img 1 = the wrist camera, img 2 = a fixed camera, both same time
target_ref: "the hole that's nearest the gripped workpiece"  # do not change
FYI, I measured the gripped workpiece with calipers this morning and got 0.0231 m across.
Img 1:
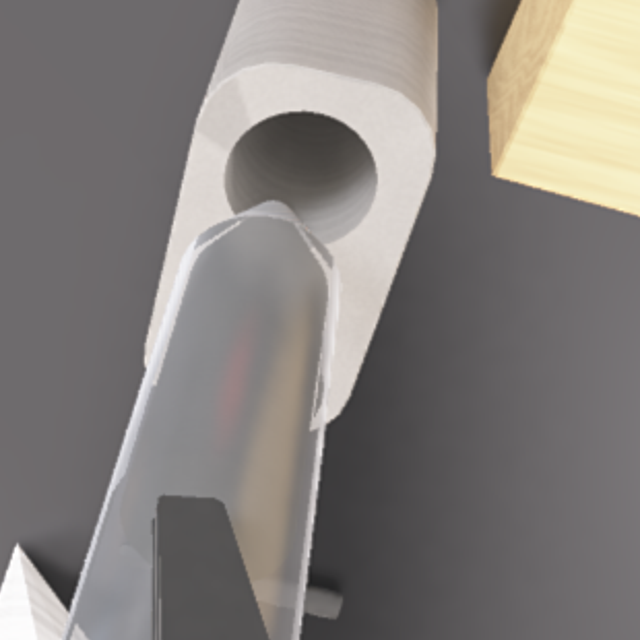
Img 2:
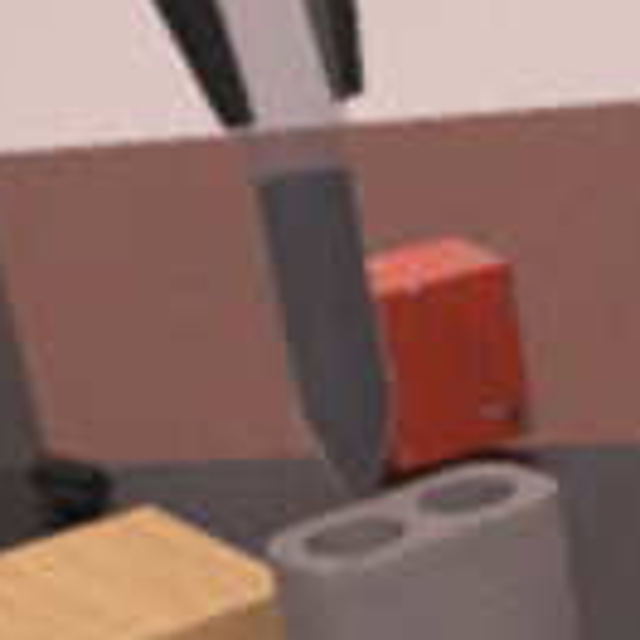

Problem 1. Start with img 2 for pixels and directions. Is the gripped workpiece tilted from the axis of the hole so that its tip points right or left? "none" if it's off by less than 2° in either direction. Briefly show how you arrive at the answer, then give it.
Tip at (363, 499)
50 mm back along its center line: (321, 278)
If it were straight, that would be at (321, 278)
The difference has a component of 0.0 px left
At about 4.65 px/mm, that's 0.0 / 4.65 = 0.0 mm
Its tail end leans asin(0.0 / 50) = 0° that way
=> none
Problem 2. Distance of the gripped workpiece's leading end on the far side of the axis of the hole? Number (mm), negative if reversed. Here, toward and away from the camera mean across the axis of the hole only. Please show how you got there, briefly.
Img 2: tip at (363, 499), hole at (355, 536)
Img 1: tip at (273, 217), hole at (299, 182)
Let g be the gap along the axis, d the offset away from img 2's camera, and s the offset to the right in img 2
s ≈ 3.4 mm
In img 2 it looks 7.8 mm out along the axis: 0.94 g + 0.33 d = 7.8
In img 1 it looks -2.9 mm across the axis (right is positive): 0.83 d - 0.55 s = -2.9
Solving: g = 8.7 mm, d = -1.2 mm
=> -1.2
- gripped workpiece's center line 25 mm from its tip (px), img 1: (254, 303)
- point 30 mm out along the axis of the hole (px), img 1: (280, 280)
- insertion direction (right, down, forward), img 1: [0.25, -0.61, 0.75]
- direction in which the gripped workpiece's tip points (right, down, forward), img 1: [0.25, -0.61, 0.75]
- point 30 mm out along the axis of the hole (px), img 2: (330, 409)
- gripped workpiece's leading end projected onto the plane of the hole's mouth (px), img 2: (370, 535)
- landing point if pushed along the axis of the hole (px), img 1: (279, 191)
